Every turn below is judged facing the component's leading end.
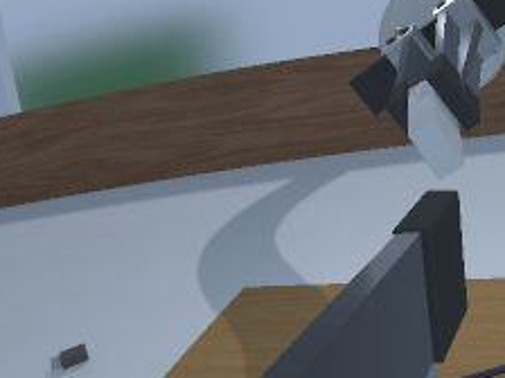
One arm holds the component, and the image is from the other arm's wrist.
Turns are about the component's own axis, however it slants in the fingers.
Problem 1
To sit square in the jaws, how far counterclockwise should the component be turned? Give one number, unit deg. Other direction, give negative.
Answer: +5
